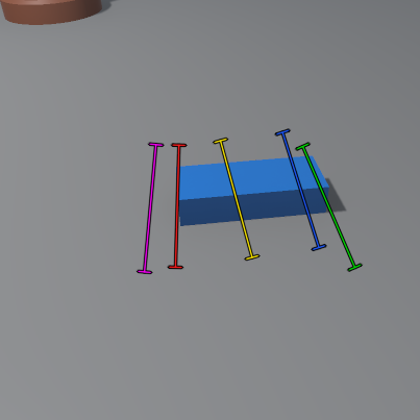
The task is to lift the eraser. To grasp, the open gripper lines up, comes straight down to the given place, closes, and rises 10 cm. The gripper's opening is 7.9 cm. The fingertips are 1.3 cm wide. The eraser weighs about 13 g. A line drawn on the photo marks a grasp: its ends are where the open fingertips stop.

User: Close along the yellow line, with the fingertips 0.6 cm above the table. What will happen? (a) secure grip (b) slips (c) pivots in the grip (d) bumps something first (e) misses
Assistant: a
